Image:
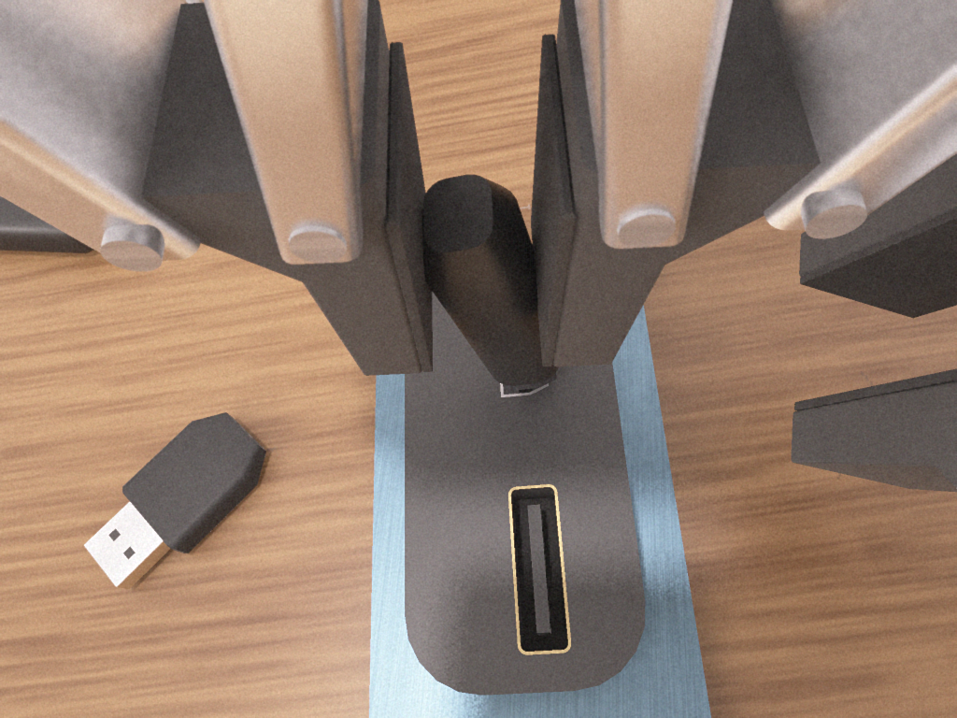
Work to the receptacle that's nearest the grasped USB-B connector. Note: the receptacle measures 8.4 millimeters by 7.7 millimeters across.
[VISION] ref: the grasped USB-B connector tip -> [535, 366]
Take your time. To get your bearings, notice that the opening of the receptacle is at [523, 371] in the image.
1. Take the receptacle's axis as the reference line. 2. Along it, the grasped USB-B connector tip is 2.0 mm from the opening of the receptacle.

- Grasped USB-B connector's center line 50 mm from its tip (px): [464, 227]
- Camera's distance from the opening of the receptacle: 12.8 cm
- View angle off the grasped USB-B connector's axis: 20.9°
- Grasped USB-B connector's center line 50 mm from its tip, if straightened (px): [513, 190]
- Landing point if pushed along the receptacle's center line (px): [535, 371]
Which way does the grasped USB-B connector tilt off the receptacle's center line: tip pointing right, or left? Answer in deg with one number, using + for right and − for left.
7.0
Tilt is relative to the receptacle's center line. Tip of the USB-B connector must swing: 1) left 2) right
1
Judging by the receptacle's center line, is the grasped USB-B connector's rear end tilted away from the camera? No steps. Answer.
No
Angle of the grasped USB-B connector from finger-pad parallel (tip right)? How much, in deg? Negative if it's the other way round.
12.0
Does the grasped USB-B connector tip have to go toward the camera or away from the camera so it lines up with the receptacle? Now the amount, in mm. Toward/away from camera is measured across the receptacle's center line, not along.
Away, 0.3 mm
